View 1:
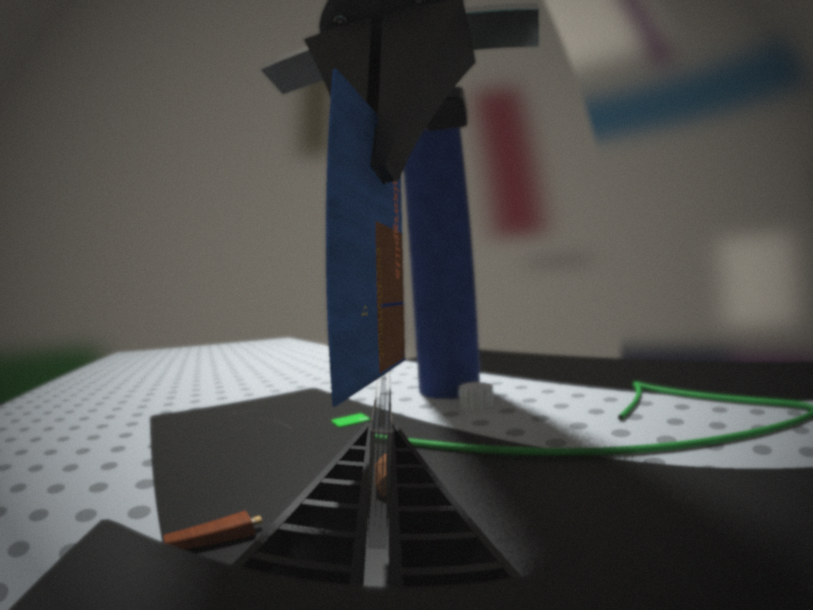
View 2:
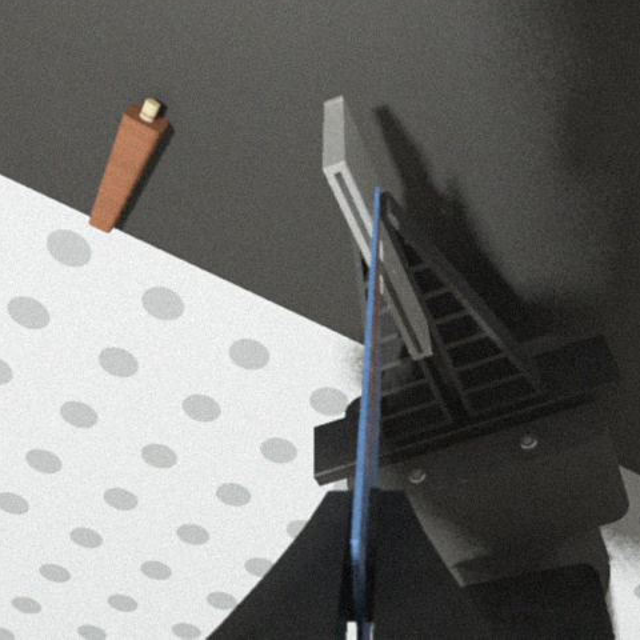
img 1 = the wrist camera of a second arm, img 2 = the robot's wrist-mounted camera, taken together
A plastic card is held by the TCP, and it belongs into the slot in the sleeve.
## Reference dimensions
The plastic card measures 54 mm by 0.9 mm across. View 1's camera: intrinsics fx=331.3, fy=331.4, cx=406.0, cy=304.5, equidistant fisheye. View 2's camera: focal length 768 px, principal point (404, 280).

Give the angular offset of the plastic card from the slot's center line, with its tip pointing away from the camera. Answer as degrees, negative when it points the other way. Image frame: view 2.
-1
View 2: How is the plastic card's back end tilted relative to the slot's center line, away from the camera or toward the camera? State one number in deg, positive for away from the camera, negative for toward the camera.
1
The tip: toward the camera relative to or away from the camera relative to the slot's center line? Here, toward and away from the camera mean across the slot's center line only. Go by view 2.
Away
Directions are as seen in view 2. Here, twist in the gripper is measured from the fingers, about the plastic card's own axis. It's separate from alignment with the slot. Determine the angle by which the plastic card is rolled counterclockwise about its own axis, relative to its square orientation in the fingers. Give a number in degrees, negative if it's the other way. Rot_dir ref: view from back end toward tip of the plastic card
-1
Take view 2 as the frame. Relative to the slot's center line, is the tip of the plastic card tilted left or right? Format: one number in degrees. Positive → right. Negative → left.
5
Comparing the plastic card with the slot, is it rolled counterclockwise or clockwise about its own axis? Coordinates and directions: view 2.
Clockwise
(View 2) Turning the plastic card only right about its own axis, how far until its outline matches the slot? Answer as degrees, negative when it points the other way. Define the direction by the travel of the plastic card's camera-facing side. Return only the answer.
-20
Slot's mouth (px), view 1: (383, 392)
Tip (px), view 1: (377, 378)
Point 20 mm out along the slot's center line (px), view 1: (386, 329)
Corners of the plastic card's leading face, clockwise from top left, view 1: (335, 405), (402, 361), (404, 361), (338, 405)
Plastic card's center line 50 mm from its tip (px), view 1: (373, 214)
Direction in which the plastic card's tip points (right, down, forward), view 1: [0.02, 1.00, 0.04]
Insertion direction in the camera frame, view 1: [-0.06, 1.00, 0.04]
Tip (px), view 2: (378, 290)
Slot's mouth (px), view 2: (382, 270)
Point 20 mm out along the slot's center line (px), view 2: (387, 323)
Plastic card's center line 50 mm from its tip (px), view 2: (370, 459)
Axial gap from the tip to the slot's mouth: 4.8 mm
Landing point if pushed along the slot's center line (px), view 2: (377, 278)
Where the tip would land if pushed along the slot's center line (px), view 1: (376, 393)
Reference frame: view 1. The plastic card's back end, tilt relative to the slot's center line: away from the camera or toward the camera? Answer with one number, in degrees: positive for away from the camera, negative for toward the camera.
0
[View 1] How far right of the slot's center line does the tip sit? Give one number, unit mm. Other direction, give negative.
-1.9
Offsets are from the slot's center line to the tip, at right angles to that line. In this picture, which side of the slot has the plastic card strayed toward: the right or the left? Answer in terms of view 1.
It has strayed toward the left.
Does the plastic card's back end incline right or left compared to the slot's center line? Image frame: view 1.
Left
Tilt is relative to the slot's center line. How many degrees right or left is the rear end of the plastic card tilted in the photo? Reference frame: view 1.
5° left.
